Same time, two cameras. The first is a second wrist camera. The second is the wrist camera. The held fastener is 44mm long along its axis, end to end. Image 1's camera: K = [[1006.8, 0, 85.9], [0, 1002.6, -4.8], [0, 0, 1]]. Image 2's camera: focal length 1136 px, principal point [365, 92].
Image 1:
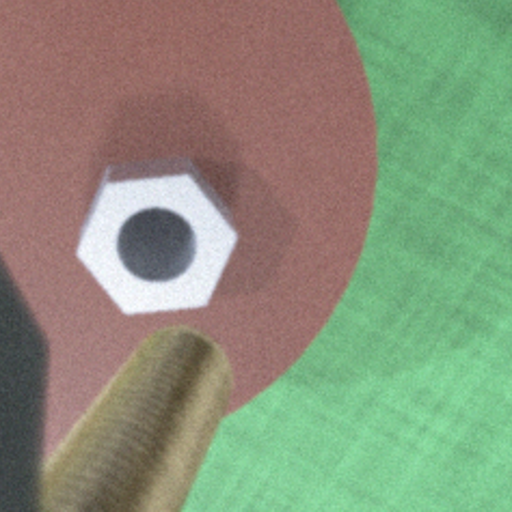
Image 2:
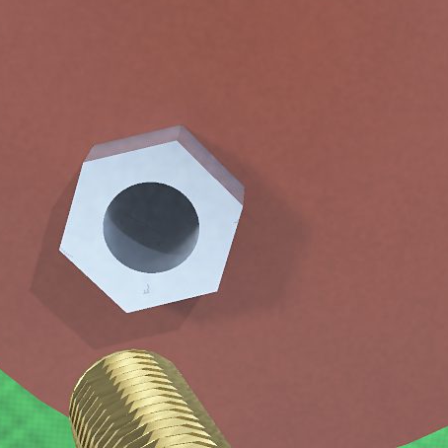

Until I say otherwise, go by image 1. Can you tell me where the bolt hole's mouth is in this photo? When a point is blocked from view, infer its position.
[156, 245]

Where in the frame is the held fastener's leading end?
[183, 374]

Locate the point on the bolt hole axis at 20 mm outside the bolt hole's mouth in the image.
[157, 344]

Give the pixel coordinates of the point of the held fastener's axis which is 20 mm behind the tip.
[114, 489]

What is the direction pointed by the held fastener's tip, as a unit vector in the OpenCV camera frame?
[0.29, 0.03, 0.96]

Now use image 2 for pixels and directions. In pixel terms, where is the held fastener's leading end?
[127, 404]

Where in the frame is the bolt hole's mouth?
[151, 228]

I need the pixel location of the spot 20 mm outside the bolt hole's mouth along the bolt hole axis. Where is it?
[122, 315]

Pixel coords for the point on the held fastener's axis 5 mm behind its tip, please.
[140, 431]

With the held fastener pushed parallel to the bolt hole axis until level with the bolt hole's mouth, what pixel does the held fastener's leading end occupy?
[166, 256]

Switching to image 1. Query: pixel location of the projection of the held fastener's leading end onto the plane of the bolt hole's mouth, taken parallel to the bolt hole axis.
[175, 225]

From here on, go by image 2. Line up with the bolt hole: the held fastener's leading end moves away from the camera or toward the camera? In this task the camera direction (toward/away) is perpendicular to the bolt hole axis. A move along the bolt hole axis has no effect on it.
Toward

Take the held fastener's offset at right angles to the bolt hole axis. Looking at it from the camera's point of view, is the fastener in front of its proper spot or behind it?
behind

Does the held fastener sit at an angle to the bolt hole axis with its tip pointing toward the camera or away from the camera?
Away

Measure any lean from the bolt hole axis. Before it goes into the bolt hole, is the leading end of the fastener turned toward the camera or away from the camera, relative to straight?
away

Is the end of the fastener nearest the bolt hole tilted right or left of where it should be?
left

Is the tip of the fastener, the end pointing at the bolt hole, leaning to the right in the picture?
No

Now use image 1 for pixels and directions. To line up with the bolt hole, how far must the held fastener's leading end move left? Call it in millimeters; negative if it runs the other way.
2
